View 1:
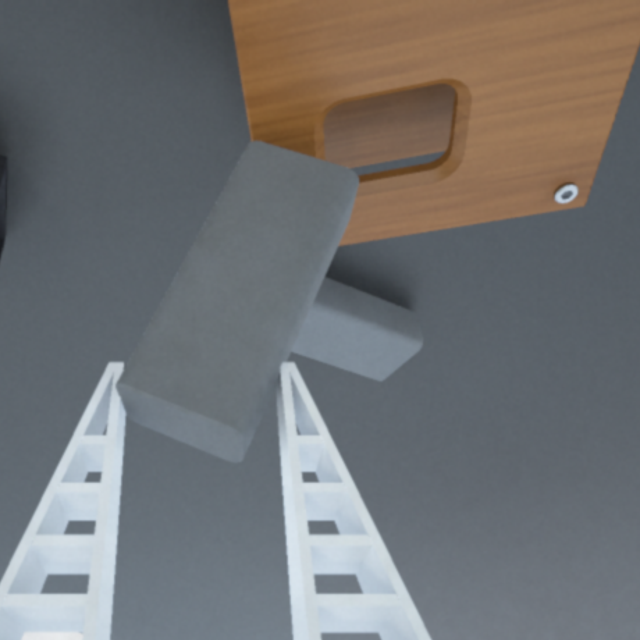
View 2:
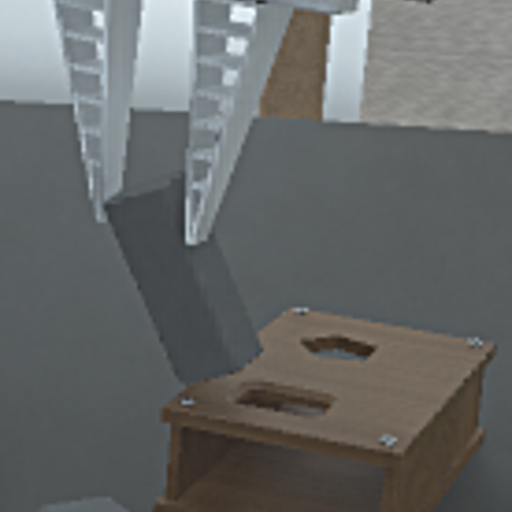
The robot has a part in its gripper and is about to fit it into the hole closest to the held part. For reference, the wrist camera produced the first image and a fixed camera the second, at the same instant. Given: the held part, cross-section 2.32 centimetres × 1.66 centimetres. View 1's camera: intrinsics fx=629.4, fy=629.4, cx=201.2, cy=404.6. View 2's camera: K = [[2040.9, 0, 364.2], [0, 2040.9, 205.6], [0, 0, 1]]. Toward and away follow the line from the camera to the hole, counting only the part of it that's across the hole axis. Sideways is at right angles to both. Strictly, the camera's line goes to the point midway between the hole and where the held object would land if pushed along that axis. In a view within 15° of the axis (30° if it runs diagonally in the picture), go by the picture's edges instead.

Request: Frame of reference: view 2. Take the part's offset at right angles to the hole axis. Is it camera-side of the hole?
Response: No.
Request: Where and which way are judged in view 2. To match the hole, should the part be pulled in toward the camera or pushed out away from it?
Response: Pulled in
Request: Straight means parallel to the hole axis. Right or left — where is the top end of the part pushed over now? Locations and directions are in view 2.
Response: It is pushed over to the left.
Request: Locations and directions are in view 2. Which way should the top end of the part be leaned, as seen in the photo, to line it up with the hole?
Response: Right
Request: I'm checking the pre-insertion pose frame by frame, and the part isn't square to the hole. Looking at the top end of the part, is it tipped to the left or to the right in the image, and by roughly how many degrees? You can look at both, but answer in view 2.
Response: To the left, about 27°
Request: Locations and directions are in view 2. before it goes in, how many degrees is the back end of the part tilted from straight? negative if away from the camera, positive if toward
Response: -2°
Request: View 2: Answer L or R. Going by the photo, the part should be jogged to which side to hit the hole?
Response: R
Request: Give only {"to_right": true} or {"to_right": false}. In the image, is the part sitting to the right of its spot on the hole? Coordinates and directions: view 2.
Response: {"to_right": false}
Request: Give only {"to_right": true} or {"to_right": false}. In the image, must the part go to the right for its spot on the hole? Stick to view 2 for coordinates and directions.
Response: {"to_right": true}
